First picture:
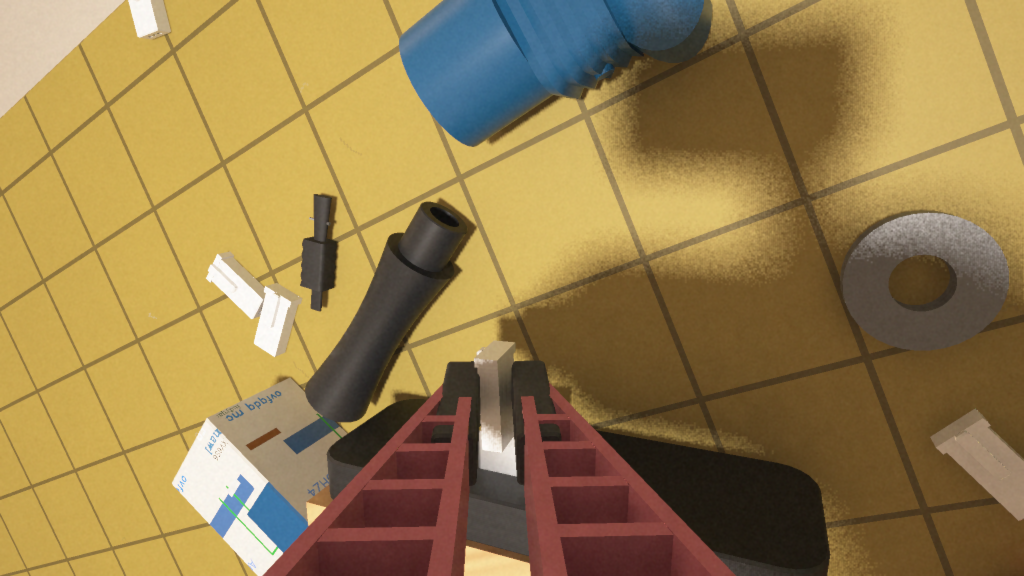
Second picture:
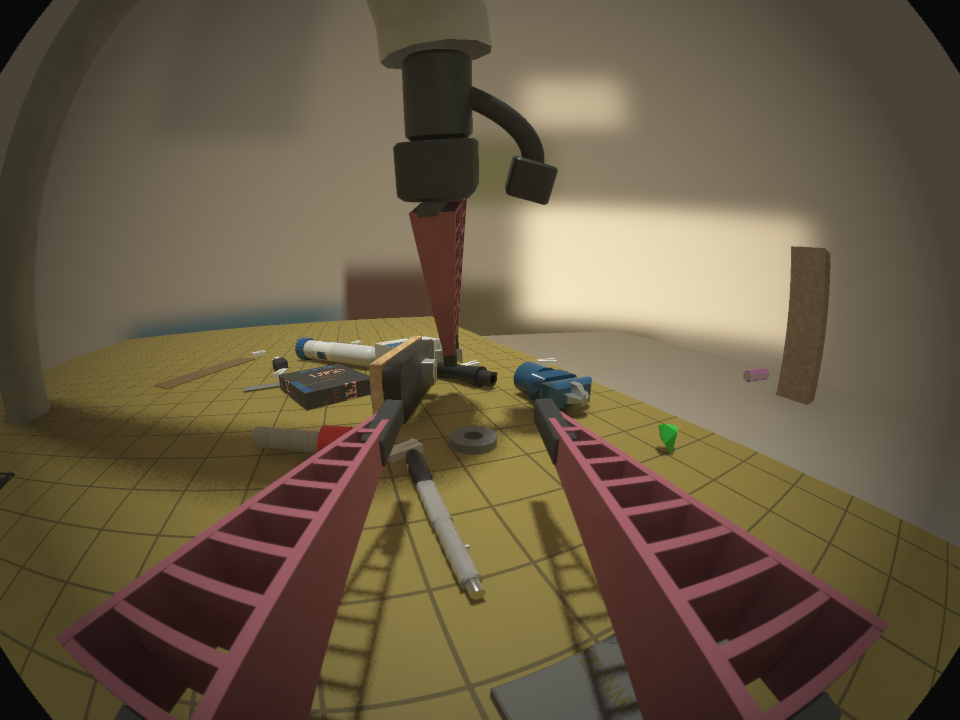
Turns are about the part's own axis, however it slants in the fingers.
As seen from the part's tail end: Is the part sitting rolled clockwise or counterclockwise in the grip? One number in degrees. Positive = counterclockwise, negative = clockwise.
-22
